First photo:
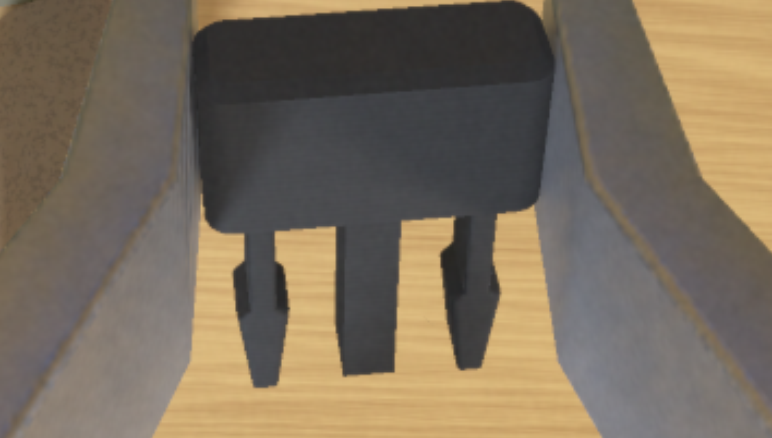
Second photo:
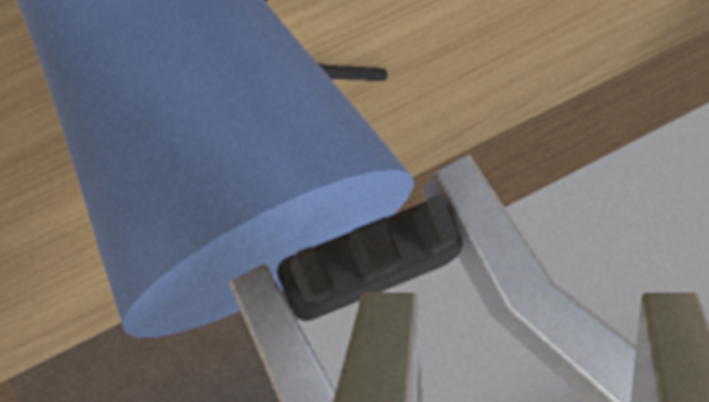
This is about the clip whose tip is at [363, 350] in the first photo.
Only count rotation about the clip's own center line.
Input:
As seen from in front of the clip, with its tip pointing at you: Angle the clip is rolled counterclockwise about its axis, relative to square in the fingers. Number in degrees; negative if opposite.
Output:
-6

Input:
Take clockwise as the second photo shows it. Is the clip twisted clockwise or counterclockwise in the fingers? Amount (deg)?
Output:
Clockwise, 6°

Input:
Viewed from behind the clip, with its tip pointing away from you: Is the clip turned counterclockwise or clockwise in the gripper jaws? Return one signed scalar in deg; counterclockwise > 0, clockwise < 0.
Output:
+6

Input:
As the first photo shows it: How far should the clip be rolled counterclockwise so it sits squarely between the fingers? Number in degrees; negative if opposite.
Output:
-6
